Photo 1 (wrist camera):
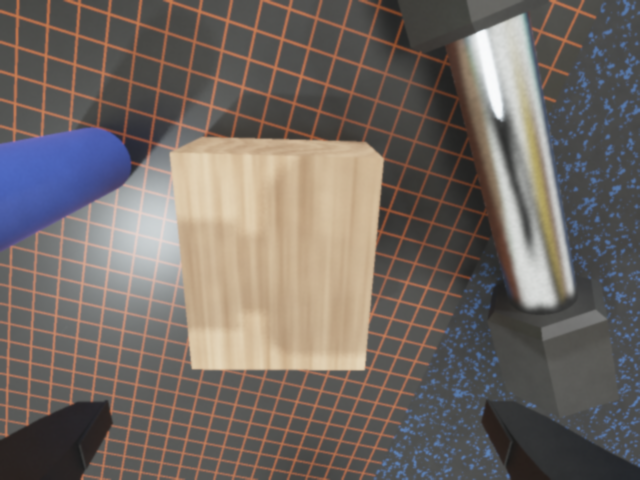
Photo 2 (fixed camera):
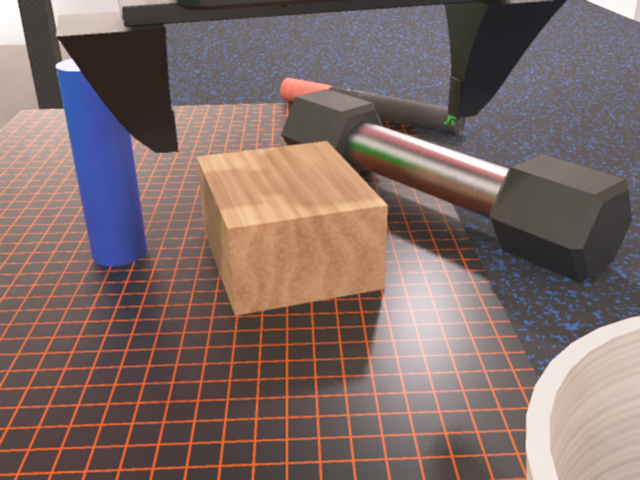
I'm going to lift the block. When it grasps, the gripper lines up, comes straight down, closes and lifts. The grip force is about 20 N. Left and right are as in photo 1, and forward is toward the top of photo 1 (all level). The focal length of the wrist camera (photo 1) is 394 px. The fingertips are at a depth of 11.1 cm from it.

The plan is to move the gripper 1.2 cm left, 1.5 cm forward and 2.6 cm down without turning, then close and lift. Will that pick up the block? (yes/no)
no

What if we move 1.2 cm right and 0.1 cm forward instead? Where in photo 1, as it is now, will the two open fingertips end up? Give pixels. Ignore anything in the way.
(154, 407) and (524, 407)

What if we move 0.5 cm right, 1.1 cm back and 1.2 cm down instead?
(151, 411) and (479, 410)

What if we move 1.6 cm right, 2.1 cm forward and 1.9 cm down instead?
(178, 309) and (516, 311)
